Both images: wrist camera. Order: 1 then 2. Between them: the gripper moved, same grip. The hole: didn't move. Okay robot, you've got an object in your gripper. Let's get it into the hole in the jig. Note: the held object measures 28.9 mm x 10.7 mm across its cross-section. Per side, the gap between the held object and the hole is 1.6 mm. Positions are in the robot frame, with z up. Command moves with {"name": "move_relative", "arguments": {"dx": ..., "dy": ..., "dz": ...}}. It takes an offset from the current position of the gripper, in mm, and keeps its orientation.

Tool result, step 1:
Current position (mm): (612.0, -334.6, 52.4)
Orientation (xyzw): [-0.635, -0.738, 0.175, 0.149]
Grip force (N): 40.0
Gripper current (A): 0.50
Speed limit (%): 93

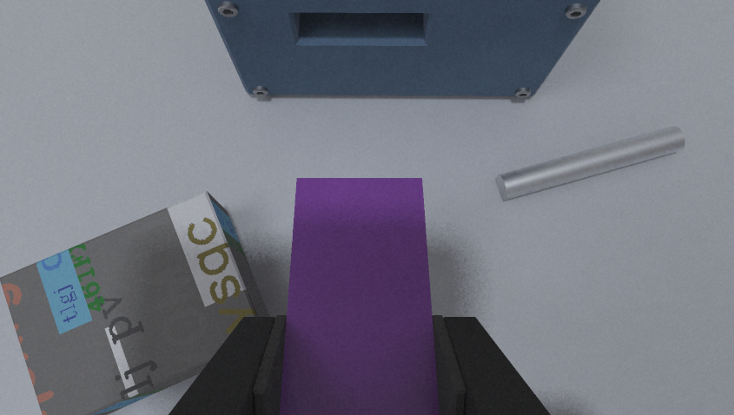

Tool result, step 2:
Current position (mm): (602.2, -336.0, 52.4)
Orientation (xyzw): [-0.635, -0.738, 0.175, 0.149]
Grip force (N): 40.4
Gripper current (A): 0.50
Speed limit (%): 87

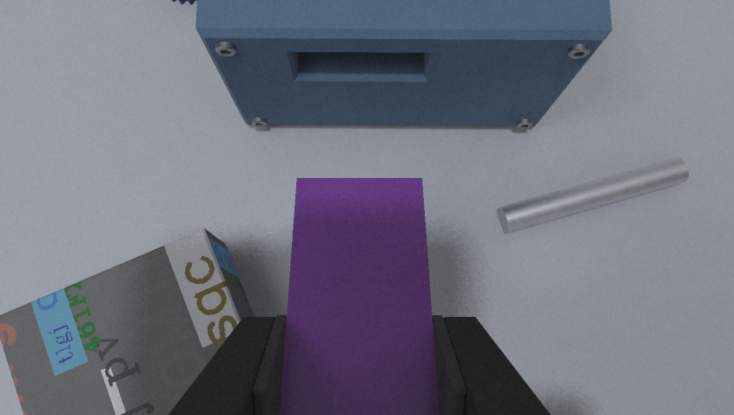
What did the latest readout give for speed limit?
87%
